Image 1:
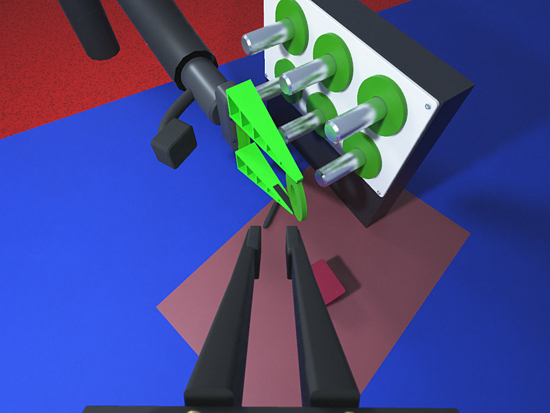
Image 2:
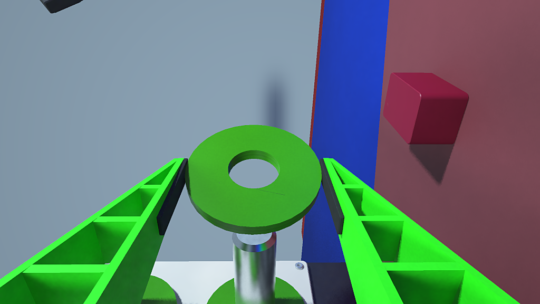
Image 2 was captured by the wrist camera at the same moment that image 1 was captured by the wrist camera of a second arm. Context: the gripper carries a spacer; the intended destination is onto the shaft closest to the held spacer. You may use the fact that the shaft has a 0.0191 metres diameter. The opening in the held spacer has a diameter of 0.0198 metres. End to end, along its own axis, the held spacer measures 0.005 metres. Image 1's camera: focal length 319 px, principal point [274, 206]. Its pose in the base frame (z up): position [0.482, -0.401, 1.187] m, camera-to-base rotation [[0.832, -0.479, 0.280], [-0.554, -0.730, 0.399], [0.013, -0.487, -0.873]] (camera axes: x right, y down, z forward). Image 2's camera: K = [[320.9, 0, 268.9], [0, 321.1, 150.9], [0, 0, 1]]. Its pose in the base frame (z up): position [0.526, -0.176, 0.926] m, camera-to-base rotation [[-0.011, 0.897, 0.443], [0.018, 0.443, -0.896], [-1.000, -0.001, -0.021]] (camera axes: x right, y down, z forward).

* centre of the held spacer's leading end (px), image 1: [298, 193]
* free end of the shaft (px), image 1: [319, 179]
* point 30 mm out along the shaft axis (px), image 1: [294, 194]
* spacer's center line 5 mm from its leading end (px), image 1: [293, 194]
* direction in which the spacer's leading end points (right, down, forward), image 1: [0.96, -0.23, 0.13]
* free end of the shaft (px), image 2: [254, 232]
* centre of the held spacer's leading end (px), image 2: [253, 176]
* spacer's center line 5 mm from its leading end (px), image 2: [253, 168]
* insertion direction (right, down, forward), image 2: [-0.01, 0.90, 0.44]
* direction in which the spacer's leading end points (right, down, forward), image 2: [-0.03, 0.71, 0.70]
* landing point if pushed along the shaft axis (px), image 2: [254, 229]
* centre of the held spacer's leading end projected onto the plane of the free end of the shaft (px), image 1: [320, 181]
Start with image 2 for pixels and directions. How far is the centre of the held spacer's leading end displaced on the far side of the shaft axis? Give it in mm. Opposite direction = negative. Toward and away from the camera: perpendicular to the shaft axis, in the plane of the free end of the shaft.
+2
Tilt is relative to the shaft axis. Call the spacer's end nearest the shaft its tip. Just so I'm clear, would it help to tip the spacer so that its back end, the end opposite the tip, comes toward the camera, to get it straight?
No
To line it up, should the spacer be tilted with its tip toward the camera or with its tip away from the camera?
Tilt it 18° with its tip toward the camera.
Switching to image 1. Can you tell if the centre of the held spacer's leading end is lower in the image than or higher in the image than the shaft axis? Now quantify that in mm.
lower, 2 mm
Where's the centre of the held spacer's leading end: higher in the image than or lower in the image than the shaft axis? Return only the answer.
lower
